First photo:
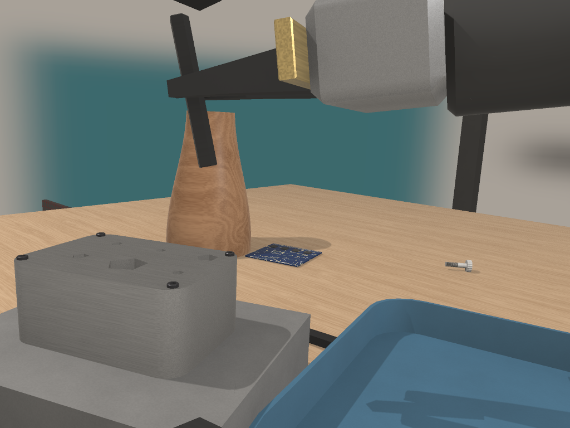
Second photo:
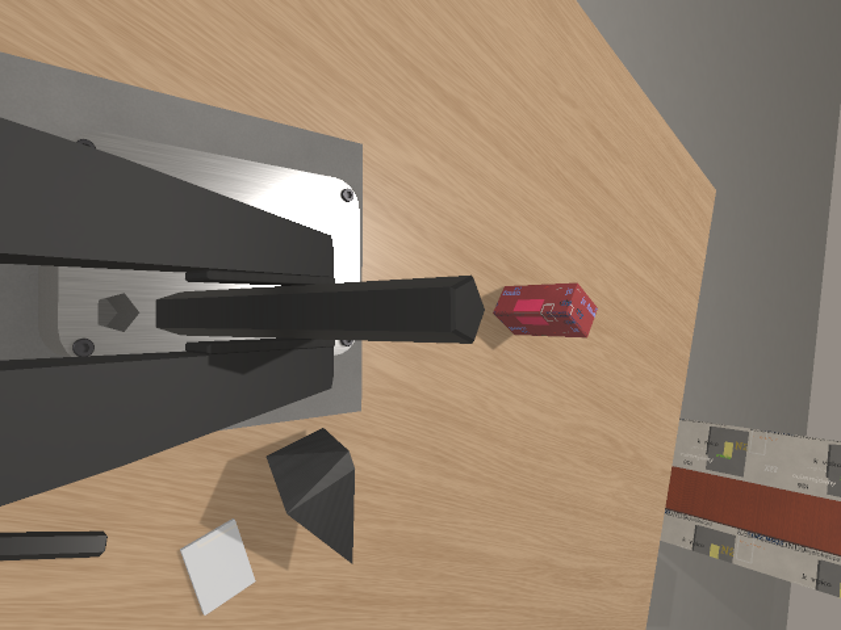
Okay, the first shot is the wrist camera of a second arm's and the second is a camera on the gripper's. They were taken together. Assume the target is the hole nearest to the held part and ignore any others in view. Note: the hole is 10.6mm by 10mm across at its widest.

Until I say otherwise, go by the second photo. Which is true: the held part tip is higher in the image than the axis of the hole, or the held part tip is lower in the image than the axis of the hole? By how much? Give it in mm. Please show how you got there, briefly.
Tip at [172, 313], hole at [117, 312]
Gap along the axis ≈ 44.9 mm
Pushed straight in, it lands at [119, 313]
Its miss has a component of 0.9 px toward the bottom of the picture
Scale that way ≈ 3.74 px/mm
Offset = 0.9 / 3.74 = 0.2 mm
Answer: 0.2 mm lower
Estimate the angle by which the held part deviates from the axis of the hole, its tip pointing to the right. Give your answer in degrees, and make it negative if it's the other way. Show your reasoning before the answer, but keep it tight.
Tip at [172, 313]
50 mm back along its center line: [355, 311]
If it were straight, that would be at [291, 314]
The difference has a component of 68.8 px to the right
At about 6.07 px/mm, that's 68.8 / 6.07 = 11.3 mm
Its back end leans asin(11.3 / 50) = 13° that way, so its tip points to the left
Answer: -13
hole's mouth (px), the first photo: [207, 257]
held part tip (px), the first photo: [207, 166]
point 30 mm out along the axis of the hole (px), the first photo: [207, 197]
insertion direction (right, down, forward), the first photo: [-0.04, 0.98, 0.19]
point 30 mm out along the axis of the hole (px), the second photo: [149, 312]
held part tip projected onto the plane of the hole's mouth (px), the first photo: [206, 257]
